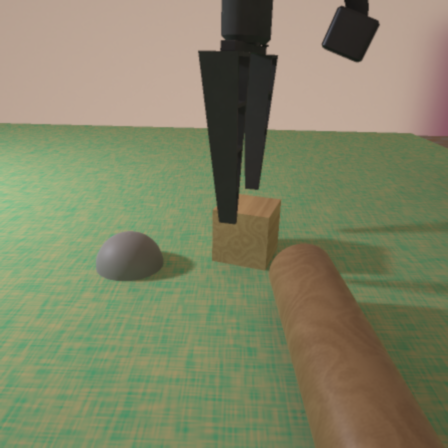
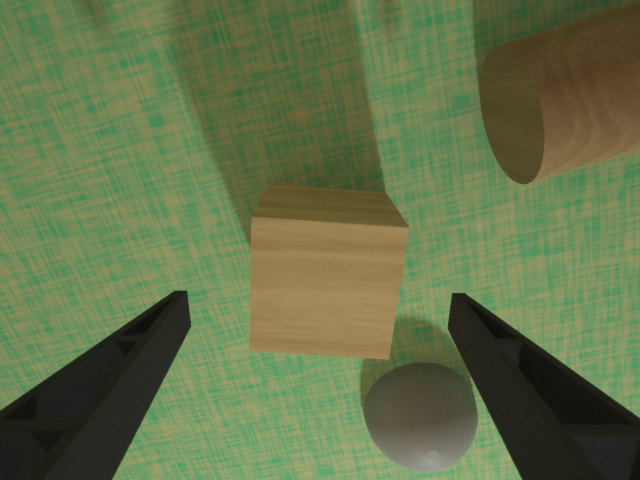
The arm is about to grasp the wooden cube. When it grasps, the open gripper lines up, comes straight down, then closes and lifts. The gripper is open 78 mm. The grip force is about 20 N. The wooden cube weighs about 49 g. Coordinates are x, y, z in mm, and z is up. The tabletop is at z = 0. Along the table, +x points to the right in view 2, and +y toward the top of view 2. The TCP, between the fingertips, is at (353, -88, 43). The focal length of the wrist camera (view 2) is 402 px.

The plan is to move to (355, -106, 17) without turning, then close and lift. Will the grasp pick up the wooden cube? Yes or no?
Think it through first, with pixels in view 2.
Open fingertips: (220, 317) and (427, 319)
Their height above the table: 17 mm
Way in: clear.
The fingers overlap it by 27 mm from their tips.
Width at the pads: 42 mm
Once gripped, the pads press on it head-on.
Weight: about 49 g
Center of mass: (324, 263), 21 mm horizontally from the middle of where it's gripped
The pads can hold that.
Answer: Yes

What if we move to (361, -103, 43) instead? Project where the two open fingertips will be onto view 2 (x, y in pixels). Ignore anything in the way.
(219, 350) and (469, 353)

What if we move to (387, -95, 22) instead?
(306, 298) and (526, 300)

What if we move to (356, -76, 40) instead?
(196, 269) and (461, 272)

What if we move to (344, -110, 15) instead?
(195, 322) and (398, 324)

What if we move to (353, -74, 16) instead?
(208, 236) and (431, 238)

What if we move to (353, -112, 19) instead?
(216, 333) and (423, 335)

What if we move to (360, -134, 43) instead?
(224, 428) and (454, 431)

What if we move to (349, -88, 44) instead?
(176, 309) and (437, 312)
